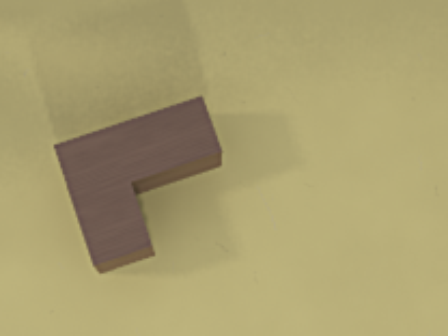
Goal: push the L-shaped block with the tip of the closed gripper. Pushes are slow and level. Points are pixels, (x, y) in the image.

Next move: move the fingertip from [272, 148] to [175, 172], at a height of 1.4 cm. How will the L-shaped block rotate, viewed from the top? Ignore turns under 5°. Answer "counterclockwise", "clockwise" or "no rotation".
no rotation
